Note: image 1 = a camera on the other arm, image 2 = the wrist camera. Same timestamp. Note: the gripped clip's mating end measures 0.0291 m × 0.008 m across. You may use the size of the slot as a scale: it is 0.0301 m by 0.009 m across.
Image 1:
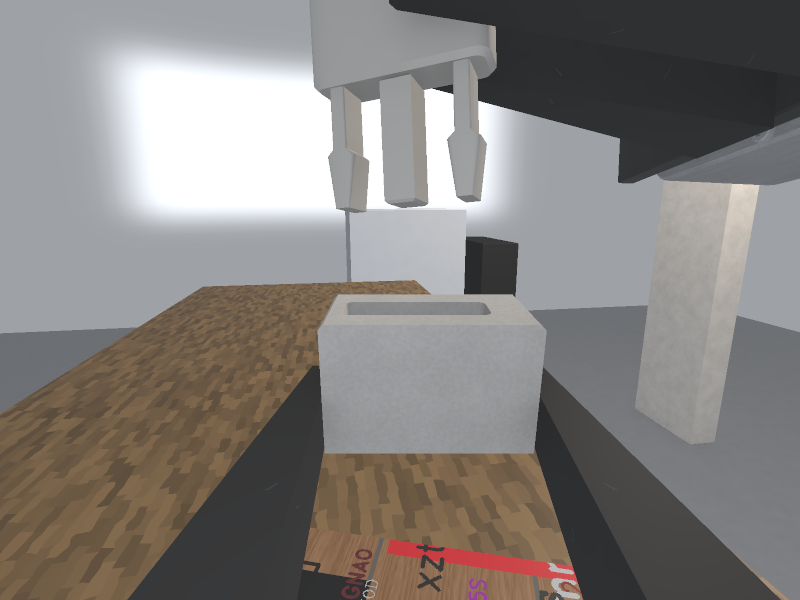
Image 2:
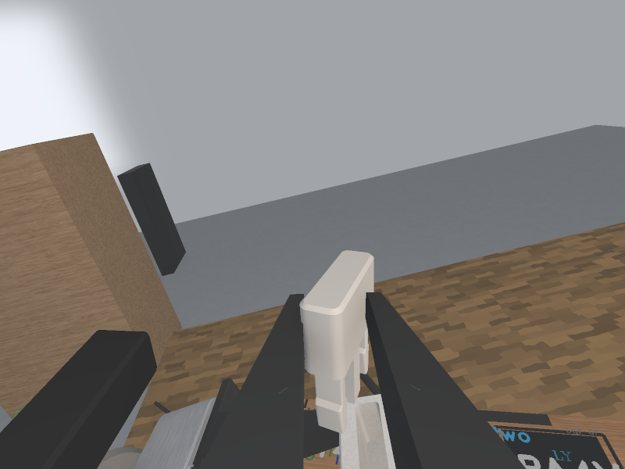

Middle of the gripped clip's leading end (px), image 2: [345, 394]
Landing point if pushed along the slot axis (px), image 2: [359, 437]
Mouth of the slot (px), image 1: [416, 308]
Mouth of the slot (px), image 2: [371, 442]
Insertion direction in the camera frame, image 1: [0.00, 0.96, 0.28]
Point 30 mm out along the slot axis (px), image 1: [418, 156]
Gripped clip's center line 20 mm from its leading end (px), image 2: [343, 343]
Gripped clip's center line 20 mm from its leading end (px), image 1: [402, 94]
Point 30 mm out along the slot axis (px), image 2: [350, 378]
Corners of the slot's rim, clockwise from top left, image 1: [347, 301], [484, 301], [492, 314], [341, 314]
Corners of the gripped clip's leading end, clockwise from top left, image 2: [346, 362], [368, 368], [343, 434], [317, 425]

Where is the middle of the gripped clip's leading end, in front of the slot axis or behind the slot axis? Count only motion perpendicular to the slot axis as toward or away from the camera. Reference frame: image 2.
Behind

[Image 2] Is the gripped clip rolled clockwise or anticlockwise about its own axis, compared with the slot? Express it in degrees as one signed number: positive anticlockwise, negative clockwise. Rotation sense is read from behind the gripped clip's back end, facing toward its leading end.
-21

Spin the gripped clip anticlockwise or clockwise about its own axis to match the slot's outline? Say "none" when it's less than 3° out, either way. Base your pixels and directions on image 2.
Anticlockwise

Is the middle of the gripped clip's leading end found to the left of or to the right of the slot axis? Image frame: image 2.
Left

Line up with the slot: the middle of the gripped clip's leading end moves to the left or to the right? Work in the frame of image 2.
Right

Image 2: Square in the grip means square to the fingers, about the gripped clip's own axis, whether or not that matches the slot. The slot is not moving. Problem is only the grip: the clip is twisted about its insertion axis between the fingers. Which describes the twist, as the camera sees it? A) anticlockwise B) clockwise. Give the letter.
B

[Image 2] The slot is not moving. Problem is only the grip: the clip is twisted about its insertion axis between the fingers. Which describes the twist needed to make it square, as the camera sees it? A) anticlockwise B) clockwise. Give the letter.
A
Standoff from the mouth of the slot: 2.13 cm
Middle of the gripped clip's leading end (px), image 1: [407, 204]
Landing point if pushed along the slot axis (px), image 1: [406, 313]

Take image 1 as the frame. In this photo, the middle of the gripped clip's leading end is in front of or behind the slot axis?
In front
